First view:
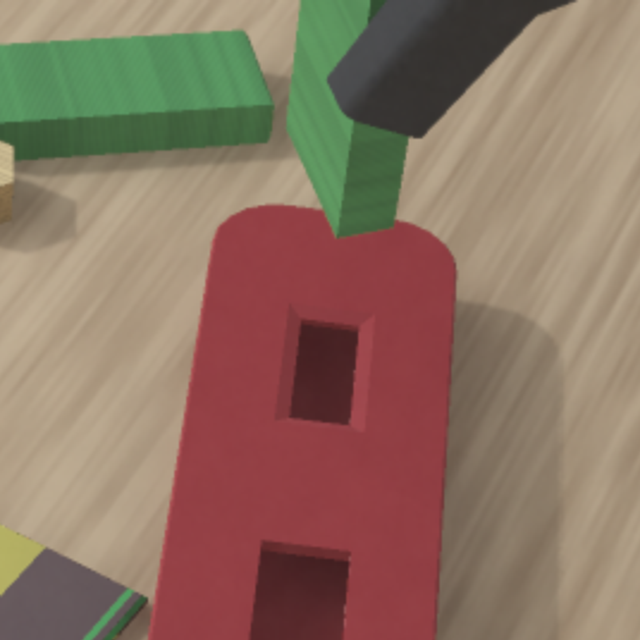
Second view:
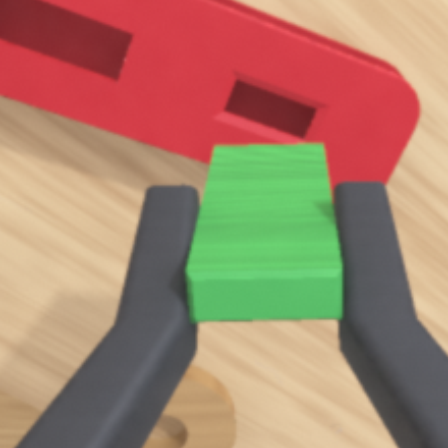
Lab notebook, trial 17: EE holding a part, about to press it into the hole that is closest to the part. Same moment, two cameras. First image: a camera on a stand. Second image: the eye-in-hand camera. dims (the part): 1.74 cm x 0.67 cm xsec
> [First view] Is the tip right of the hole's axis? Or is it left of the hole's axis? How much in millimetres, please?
Left, 1.5 mm
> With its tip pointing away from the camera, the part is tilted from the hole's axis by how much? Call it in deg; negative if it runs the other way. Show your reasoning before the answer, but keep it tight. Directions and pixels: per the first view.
Tip at [338, 181]
20 mm back along its center line: [357, 48]
If it were straight, that would be at [359, 32]
The difference has a component of 14.1 px closer to the camera
At about 5.57 px/mm, that's 14.1 / 5.57 = 2.5 mm
Its rear end leans asin(2.5 / 20) = 7° that way, so its tip points farther from the camera
Answer: +7
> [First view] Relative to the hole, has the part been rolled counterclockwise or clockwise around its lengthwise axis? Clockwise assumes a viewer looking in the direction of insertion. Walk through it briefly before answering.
Across its tip, its midline runs from [315, 185] to [361, 177]
Matched to the hole, that would run from [314, 178] to [362, 184]
So it's rolled about 24° counterclockwise
Answer: Counterclockwise
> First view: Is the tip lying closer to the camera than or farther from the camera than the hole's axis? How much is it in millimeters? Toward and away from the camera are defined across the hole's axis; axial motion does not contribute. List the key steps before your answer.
The first view: tip at [338, 181], hole at [325, 366]
The second view: tip at [269, 162], hole at [271, 111]
Let g be the gap along the axis, d the offset away from the first view's camera, and s the offset to the right in the first view
s ≈ -1.5 mm
In the first view it looks 20.6 mm out along the axis: 0.74 g + 0.67 d = 20.6
In the second view it looks -2.6 mm across the axis (right is positive): 0.77 d - 0.64 s = -2.6
Solving: g = 32.0 mm, d = -4.6 mm
Answer: Closer, 4.6 mm
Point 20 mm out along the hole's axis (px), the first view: [343, 240]
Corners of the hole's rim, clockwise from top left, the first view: [301, 313], [360, 321], [350, 420], [289, 412]
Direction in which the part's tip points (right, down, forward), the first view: [-0.11, 0.58, 0.81]
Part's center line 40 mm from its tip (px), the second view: [265, 290]
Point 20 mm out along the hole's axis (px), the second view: [283, 150]
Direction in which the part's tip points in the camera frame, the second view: [-0.01, -0.42, 0.91]
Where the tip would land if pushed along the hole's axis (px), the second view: [253, 97]
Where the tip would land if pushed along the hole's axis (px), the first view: [309, 390]
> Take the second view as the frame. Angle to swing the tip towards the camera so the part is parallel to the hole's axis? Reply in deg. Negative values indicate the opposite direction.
+4
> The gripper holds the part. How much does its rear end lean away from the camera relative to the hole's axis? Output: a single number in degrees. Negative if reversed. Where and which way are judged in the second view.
-4
